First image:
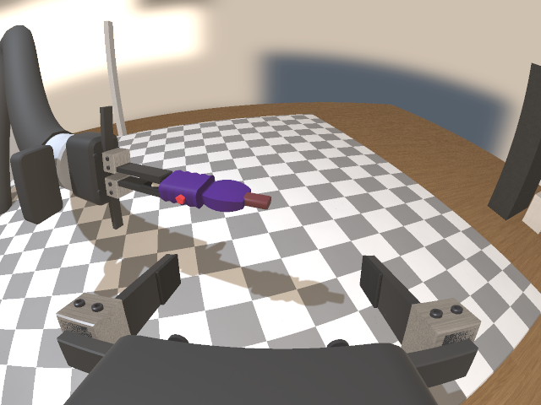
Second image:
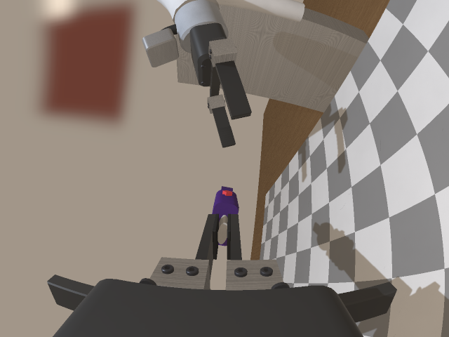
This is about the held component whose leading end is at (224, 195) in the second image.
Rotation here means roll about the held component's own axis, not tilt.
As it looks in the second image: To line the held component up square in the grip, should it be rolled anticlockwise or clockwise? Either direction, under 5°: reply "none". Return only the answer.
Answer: anticlockwise
